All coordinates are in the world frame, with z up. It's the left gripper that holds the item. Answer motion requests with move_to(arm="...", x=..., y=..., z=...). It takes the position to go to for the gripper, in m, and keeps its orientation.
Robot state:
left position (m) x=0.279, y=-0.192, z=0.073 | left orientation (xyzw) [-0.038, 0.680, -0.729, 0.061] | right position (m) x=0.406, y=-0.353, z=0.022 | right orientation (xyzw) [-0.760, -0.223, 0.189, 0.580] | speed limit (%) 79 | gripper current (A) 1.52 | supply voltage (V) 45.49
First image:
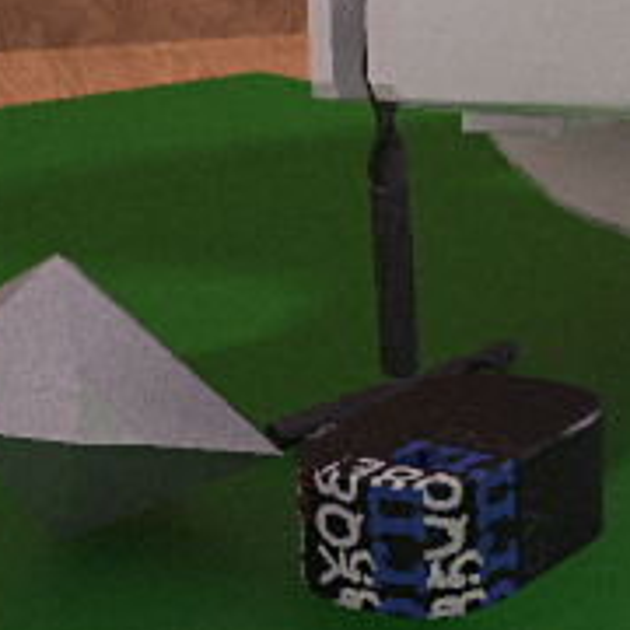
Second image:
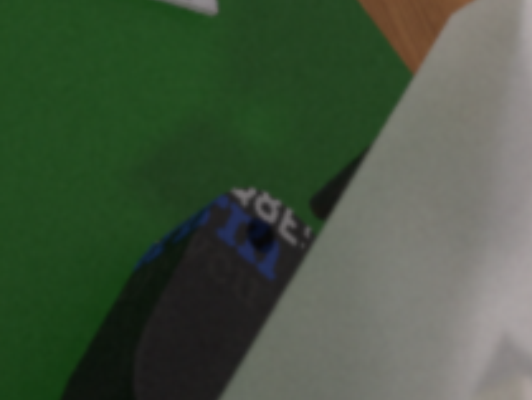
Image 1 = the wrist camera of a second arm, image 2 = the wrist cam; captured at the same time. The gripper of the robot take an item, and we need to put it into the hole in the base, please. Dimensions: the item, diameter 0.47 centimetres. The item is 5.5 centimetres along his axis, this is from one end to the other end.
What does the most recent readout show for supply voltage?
45.49 V
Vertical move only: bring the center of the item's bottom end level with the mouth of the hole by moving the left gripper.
move_to(arm="left", x=0.279, y=-0.192, z=0.062)
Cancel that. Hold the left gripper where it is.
move_to(arm="left", x=0.279, y=-0.192, z=0.073)
